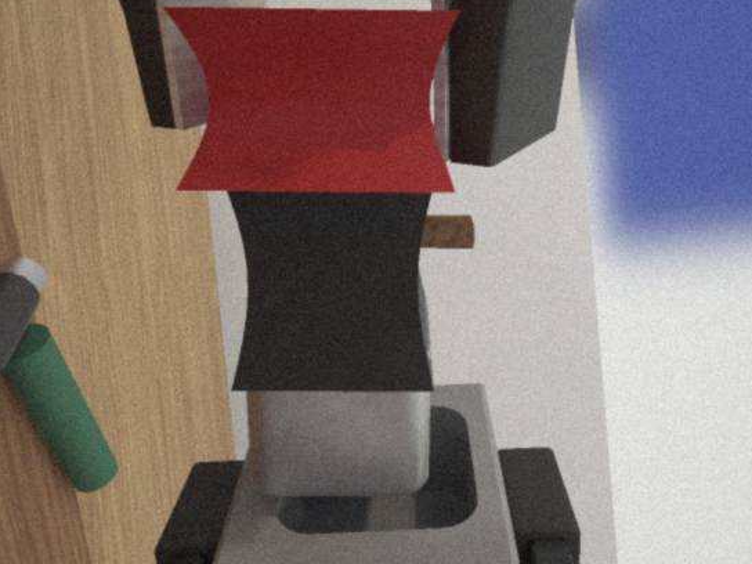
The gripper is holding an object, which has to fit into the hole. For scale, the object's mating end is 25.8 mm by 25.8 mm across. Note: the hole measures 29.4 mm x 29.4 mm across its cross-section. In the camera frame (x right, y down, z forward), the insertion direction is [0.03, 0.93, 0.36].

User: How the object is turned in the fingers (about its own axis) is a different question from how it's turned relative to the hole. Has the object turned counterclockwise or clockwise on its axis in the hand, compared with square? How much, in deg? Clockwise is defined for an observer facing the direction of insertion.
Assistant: Counterclockwise, 31°
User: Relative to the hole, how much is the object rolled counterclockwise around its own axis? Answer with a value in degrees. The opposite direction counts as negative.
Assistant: 0
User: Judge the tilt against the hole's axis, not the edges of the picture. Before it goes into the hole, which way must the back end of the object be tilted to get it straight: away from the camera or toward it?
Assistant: The back end must be tilted 6° toward the camera.
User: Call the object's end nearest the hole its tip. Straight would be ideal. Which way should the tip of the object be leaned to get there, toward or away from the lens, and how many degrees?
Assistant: Away from the lens, 6°
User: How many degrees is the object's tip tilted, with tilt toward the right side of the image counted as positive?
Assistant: -3°
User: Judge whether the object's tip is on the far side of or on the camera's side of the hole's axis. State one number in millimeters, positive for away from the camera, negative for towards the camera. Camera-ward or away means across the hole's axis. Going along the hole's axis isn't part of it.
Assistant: +1.6
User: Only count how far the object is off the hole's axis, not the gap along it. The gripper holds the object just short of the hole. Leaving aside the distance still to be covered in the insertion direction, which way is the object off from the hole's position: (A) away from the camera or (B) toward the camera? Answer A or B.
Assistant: A
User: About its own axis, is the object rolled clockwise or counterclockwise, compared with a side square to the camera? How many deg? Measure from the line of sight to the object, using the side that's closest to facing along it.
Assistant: Clockwise, 5°
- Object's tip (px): (345, 449)
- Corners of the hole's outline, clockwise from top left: (297, 411), (464, 404), (481, 526), (269, 536)
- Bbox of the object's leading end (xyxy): [251, 410, 424, 496]
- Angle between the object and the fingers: 7°
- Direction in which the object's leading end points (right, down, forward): [-0.01, 0.97, 0.25]
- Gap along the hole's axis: 1.9 mm
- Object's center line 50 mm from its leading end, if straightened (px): (318, 139)
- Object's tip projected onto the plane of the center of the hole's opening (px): (345, 459)
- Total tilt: 7°
